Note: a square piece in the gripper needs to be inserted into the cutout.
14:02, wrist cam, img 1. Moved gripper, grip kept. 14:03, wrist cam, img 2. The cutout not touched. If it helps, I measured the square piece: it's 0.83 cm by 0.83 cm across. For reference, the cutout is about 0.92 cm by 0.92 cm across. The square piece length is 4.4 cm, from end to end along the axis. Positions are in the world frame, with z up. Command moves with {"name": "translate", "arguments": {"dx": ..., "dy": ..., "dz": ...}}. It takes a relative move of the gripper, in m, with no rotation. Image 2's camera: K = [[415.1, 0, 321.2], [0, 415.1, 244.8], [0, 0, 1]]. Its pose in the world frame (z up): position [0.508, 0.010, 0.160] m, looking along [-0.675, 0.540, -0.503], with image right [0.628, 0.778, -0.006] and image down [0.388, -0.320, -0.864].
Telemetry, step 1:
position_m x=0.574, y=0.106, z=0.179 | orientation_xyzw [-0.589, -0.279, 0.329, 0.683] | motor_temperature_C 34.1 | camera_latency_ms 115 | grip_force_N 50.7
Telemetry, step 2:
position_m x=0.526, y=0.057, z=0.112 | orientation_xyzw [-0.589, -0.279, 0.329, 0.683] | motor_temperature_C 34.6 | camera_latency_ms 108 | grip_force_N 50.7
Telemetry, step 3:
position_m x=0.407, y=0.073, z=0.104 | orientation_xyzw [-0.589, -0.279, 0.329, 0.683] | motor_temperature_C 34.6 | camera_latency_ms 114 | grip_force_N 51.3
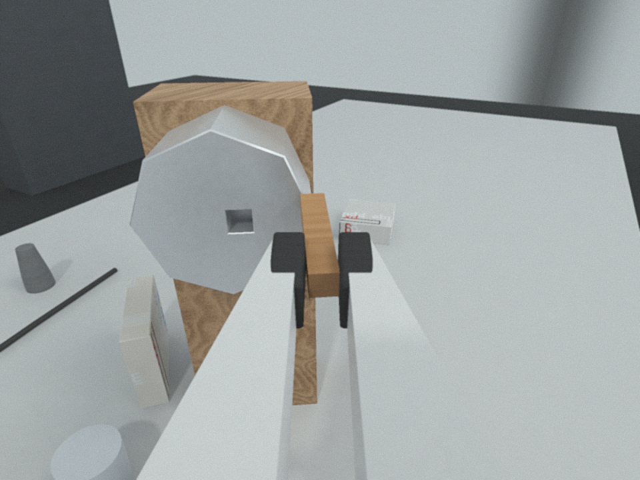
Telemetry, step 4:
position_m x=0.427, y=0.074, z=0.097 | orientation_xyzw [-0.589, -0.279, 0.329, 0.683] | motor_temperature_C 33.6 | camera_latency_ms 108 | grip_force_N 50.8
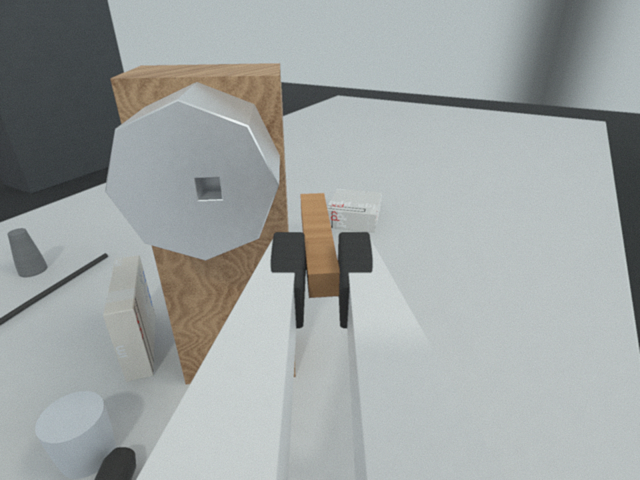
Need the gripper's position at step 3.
x=0.407, y=0.073, z=0.104
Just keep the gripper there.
{"name": "translate", "arguments": {"dx": 0.000, "dy": 0.000, "dz": 0.000}}
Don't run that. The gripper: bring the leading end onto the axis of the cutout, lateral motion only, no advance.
{"name": "translate", "arguments": {"dx": -0.022, "dy": -0.032, "dz": 0.000}}
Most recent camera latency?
108 ms
